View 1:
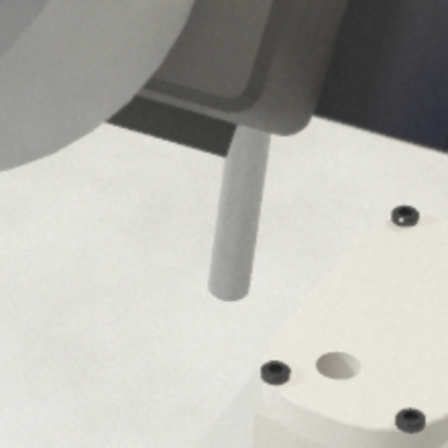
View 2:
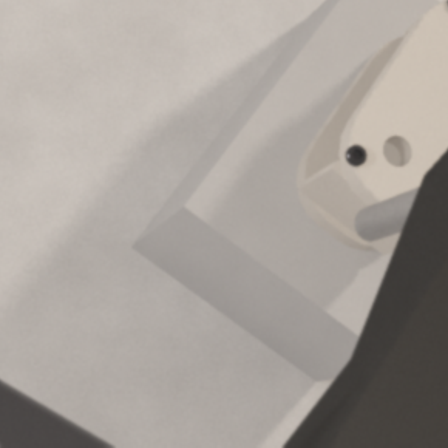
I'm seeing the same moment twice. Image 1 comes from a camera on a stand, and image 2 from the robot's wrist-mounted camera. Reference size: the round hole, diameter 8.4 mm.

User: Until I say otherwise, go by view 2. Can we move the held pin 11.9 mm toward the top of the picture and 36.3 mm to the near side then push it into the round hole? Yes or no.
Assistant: No. That move goes the wrong way. Swing the held pin's tail end 3 degrees toward the top of the picture, pivoting on its leading end. Move the held pin 11.9 mm toward the top of the picture and 36.3 mm to the far side. Then guide it straight in.
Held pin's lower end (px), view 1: (228, 291)
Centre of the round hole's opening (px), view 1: (338, 365)
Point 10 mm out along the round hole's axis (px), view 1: (342, 322)
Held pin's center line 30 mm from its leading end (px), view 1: (247, 148)
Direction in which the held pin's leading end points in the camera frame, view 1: [-0.14, 0.85, 0.51]
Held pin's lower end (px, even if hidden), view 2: (368, 224)
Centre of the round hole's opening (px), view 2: (397, 151)
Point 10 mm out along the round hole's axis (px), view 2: (414, 141)
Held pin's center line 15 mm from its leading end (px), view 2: (401, 212)
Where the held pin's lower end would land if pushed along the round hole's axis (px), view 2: (302, 256)
